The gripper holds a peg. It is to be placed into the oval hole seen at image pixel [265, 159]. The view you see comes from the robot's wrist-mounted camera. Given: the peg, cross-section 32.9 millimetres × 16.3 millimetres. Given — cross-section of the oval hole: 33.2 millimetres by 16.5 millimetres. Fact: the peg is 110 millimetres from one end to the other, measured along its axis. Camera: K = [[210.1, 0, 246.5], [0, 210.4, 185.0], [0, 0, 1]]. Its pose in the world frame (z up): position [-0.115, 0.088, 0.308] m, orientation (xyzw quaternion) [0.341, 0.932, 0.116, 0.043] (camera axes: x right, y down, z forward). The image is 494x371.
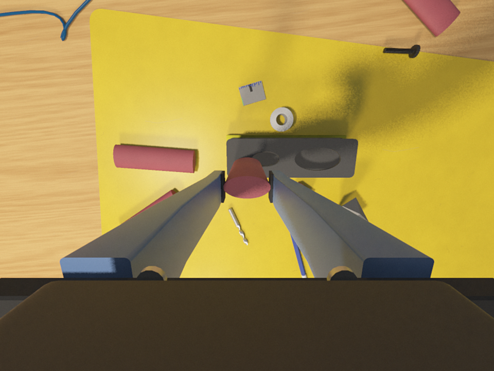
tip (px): (246, 164)
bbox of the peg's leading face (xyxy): [233, 157, 260, 170]
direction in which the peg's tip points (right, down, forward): [0.00, -0.25, 0.97]
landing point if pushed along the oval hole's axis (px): (246, 163)
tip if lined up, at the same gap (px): (265, 159)
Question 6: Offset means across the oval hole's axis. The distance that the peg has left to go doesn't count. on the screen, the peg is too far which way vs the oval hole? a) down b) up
a
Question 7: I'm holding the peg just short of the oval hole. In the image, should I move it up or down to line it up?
up
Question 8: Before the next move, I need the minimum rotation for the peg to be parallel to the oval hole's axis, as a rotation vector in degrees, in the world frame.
[0, 0, 0]
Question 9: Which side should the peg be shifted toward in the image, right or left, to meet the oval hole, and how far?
Right, 22.4 mm
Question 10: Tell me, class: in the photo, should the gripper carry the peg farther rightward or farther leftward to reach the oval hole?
It should carry it farther rightward.
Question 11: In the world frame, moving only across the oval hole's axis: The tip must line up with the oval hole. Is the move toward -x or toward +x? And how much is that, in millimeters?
20.8 mm -x
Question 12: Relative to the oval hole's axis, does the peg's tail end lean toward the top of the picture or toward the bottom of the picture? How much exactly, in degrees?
0°
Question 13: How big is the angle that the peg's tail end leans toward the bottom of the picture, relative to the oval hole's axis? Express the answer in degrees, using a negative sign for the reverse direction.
0
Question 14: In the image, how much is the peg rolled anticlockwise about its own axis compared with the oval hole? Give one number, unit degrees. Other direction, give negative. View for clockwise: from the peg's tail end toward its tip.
0
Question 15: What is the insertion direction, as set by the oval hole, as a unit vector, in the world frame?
[0.00, 0.00, -1.00]
